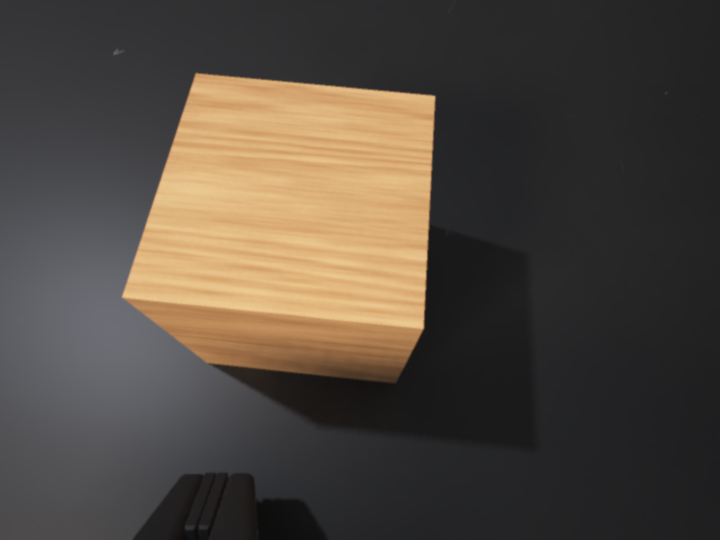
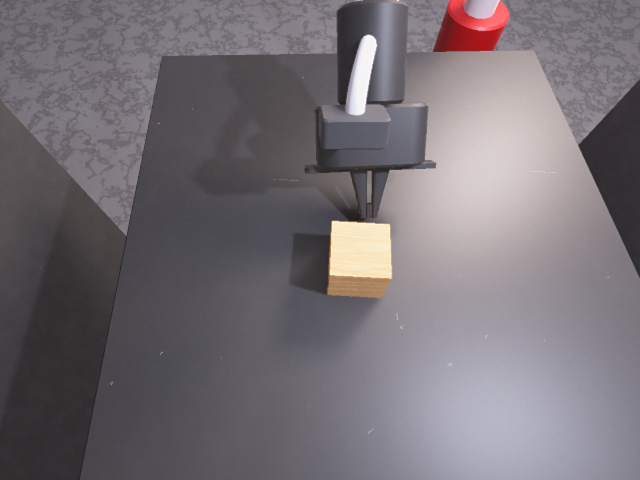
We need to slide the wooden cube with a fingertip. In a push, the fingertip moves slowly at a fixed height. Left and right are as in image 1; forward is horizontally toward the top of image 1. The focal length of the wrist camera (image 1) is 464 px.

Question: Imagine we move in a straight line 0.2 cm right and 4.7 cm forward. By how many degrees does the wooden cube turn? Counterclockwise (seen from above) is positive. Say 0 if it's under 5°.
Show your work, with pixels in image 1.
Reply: The push goes from [218, 483] to [247, 288].
In image 1, it goes mostly up.
The center of mass is at [307, 245]. Projected to the push's height, it's at [310, 264].
The push's line passes left of the center of mass.
Pushing up, left of the center of mass, turns it clockwise.
Answer: -14

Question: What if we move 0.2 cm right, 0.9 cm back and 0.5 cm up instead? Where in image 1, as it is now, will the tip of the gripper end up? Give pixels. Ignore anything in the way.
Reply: [216, 529]
